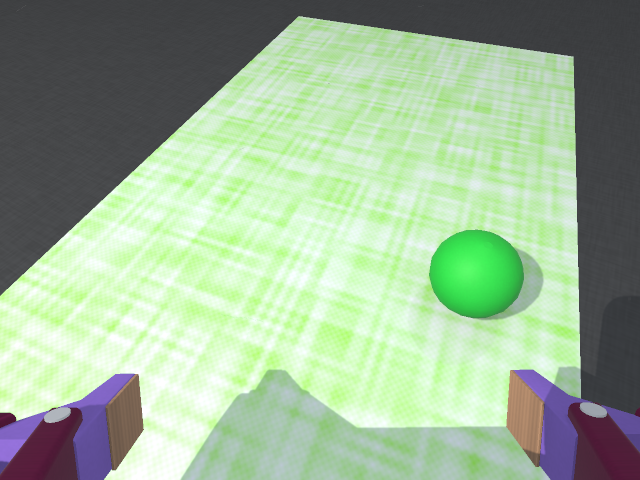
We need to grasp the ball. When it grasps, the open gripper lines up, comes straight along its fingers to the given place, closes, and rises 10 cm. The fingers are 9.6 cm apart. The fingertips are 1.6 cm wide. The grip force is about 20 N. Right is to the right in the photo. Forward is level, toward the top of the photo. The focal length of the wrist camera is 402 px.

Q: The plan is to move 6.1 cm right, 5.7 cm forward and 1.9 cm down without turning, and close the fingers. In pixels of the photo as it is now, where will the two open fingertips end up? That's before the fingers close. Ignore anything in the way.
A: (357, 268) and (605, 266)

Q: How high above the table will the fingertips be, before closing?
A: 2.4 cm

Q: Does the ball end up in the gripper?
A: Yes.

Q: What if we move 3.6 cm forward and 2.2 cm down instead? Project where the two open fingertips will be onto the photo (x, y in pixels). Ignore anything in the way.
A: (191, 322) and (456, 319)

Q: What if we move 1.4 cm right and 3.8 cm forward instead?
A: (220, 281) and (516, 277)

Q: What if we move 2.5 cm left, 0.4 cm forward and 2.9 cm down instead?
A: (98, 422) and (394, 419)

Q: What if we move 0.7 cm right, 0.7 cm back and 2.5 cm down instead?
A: (187, 454) and (508, 451)

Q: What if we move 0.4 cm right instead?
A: (157, 401) and (523, 398)

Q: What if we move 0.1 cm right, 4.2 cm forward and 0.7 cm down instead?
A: (186, 283) and (466, 280)

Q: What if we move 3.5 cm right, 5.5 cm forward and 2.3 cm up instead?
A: (279, 194) and (593, 190)
